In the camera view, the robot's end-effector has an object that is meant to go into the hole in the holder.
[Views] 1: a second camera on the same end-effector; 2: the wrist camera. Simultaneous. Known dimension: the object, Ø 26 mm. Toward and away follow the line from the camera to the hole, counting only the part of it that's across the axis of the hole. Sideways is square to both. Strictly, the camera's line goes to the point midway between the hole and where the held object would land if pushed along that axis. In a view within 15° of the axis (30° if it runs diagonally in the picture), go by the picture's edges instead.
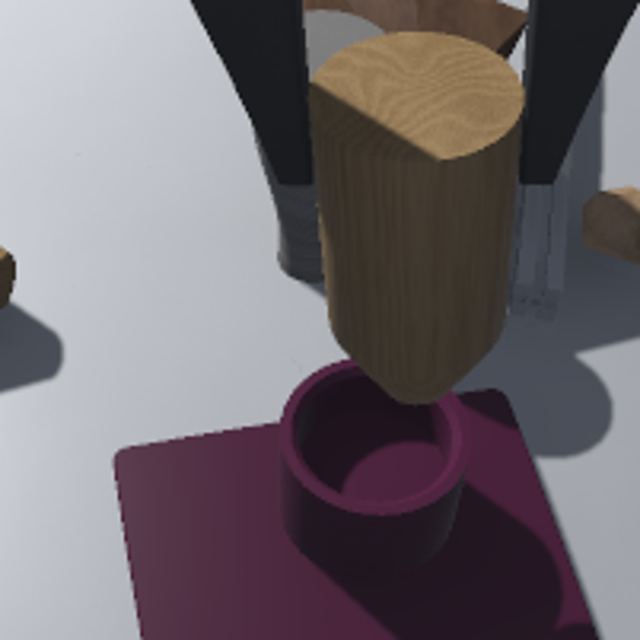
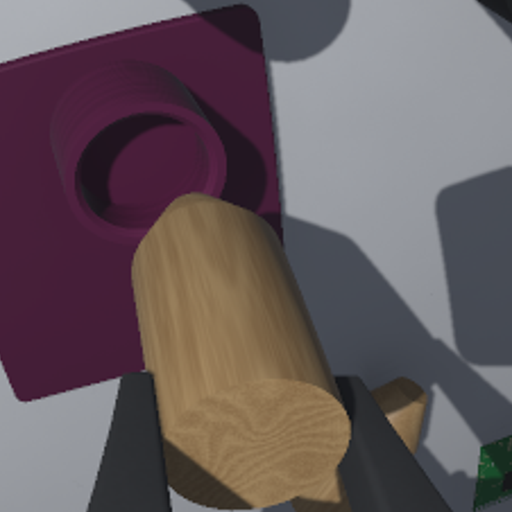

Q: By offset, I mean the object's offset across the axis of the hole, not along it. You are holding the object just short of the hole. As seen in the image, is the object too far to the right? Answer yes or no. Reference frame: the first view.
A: Yes

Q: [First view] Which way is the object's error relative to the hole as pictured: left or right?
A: Right

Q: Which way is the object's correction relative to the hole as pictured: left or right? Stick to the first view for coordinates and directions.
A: Left

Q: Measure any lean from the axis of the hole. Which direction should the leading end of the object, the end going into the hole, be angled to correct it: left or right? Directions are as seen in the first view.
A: left

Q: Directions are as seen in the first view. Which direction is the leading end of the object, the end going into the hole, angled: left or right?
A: right

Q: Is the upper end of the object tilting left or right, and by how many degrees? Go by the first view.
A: Left, 6 degrees
